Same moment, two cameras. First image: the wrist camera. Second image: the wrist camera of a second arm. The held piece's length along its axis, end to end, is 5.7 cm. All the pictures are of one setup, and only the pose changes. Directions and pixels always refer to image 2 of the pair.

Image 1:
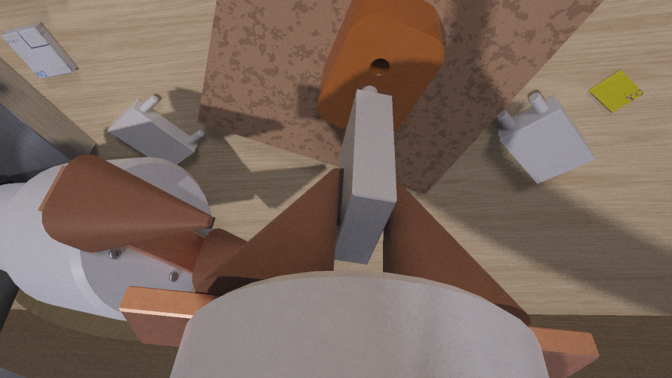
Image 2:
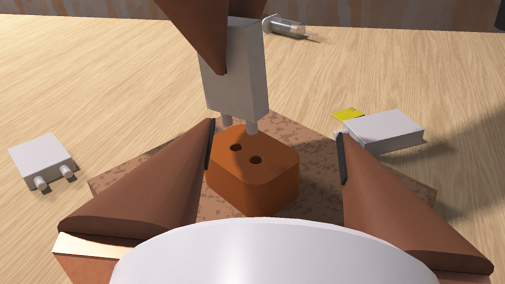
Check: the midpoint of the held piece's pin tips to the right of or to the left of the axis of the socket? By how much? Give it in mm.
1.9 mm left
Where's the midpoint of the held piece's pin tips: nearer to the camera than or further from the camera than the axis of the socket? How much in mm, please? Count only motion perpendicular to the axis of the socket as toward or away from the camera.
1.6 mm nearer
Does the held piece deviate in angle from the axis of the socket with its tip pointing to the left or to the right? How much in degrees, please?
2° right
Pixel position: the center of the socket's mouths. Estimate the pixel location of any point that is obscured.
(245, 153)
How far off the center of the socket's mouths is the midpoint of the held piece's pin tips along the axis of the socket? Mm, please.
17.8 mm

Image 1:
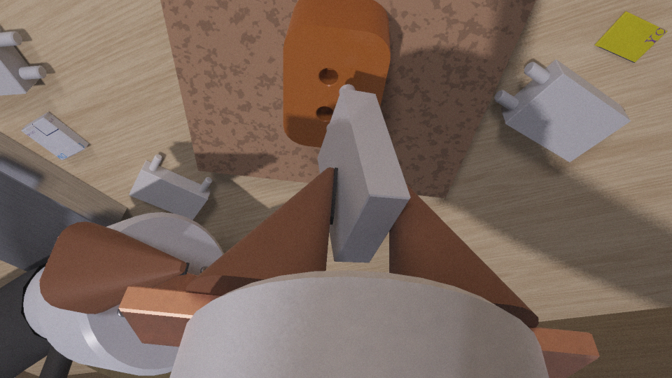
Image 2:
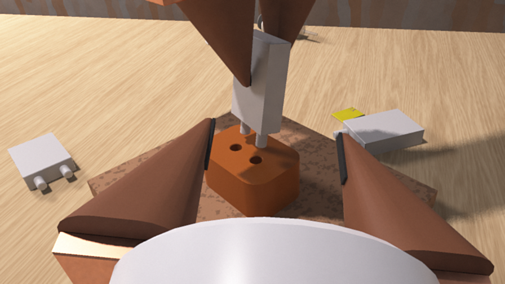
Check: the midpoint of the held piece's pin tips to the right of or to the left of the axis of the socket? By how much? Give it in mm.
4.6 mm right
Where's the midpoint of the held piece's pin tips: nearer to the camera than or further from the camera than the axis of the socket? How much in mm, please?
3.3 mm further
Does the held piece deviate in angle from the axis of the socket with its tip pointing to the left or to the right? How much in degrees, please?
9° left
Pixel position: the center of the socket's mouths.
(245, 153)
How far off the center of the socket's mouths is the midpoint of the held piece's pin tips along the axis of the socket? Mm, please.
6.7 mm

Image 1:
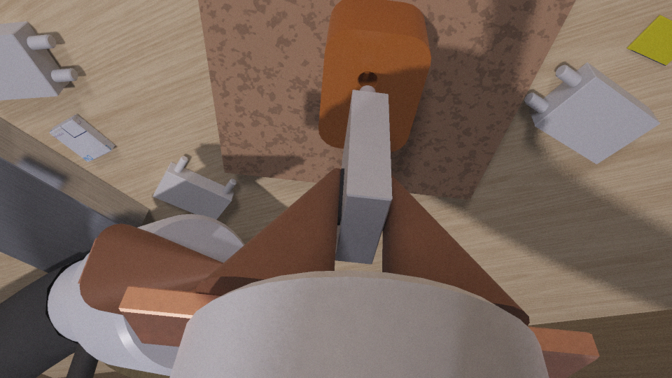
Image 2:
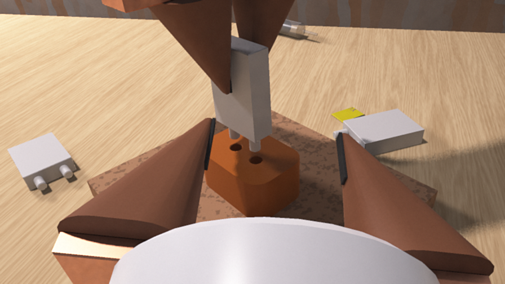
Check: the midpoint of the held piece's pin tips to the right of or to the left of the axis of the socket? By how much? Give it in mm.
0.0 mm
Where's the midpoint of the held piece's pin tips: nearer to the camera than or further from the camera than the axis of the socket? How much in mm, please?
0.0 mm
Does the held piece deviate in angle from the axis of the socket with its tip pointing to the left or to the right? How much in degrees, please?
0°
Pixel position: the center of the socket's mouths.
(245, 153)
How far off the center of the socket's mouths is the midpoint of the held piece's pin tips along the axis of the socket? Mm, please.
6.9 mm

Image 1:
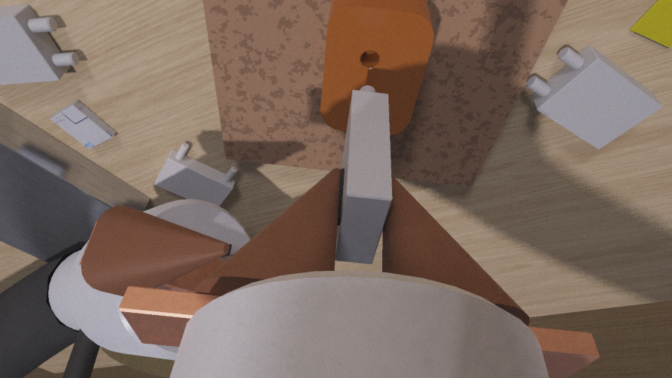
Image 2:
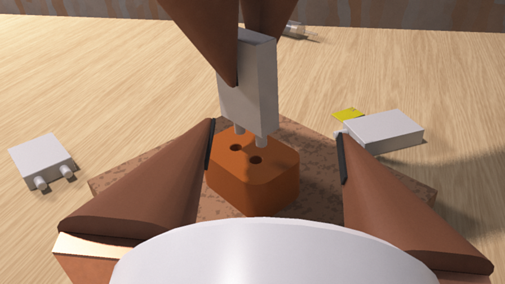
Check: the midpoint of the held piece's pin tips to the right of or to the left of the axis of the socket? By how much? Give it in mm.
3.4 mm right
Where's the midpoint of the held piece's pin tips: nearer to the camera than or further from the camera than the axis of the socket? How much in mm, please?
4.3 mm nearer
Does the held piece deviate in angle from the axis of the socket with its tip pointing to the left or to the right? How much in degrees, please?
0°
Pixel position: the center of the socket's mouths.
(245, 153)
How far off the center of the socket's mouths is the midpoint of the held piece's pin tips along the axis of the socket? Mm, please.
12.3 mm

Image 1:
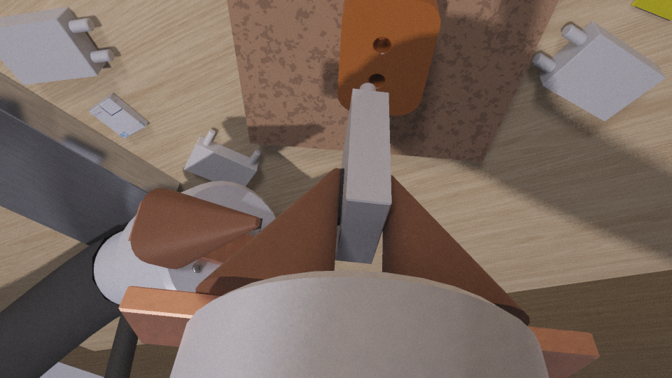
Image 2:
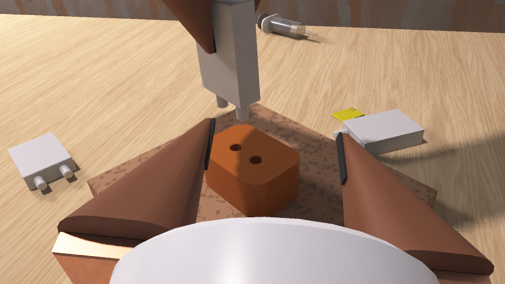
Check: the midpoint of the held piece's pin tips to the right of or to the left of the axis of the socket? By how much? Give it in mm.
4.8 mm left
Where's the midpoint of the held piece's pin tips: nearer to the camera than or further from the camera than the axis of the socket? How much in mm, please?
3.2 mm nearer
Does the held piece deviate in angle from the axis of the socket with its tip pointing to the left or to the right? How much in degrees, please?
0°
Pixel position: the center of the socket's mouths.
(245, 153)
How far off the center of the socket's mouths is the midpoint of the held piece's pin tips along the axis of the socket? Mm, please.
29.1 mm
